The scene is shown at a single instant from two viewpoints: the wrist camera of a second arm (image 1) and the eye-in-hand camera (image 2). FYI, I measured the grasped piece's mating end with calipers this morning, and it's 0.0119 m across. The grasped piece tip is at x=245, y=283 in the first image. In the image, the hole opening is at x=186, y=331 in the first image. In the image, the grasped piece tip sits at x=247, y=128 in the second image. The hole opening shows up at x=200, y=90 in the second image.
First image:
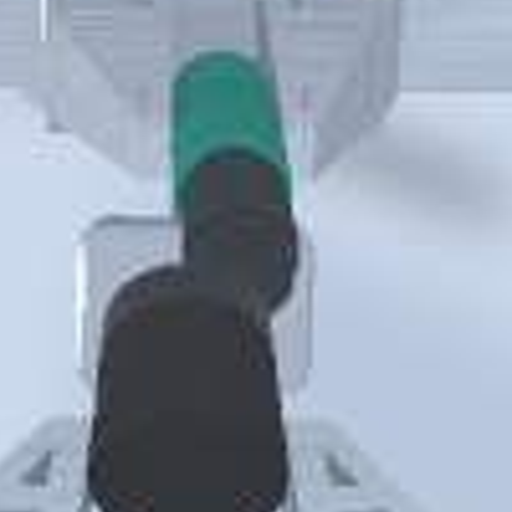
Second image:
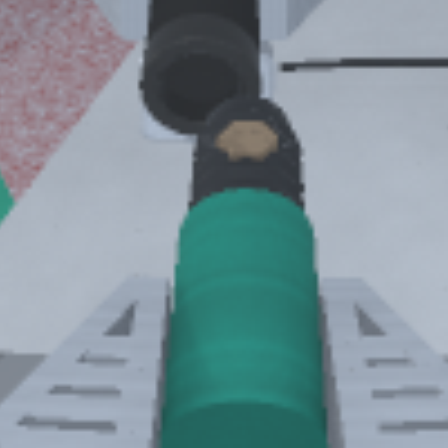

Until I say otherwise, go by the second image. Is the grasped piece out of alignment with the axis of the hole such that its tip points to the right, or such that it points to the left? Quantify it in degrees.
right, 1 degree

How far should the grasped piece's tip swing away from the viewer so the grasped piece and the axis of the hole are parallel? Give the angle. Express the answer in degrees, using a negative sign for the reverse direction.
-1

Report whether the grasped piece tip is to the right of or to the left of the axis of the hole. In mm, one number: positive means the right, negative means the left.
6.9

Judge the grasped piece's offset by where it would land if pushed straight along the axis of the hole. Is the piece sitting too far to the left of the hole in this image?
No

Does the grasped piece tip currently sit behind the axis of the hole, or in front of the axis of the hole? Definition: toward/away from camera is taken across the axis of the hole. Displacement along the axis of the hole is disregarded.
in front
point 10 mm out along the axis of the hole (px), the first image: x=186, y=280
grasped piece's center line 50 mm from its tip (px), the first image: x=222, y=109
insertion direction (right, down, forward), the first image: [-0.02, 0.33, -0.94]
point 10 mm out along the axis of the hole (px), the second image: x=198, y=130
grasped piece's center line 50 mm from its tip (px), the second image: x=243, y=416
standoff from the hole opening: 11.5 mm
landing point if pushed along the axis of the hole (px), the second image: x=247, y=82
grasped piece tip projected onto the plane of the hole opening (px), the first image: x=250, y=341
